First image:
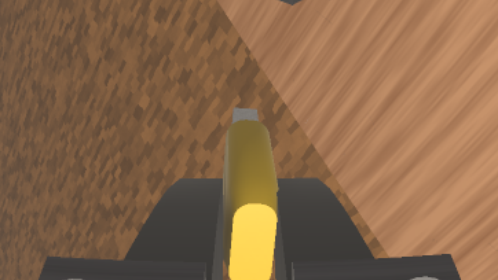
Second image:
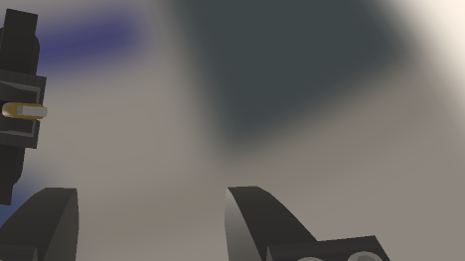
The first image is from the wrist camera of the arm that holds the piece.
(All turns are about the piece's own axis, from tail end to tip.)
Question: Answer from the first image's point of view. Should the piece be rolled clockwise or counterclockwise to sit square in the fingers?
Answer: Counterclockwise
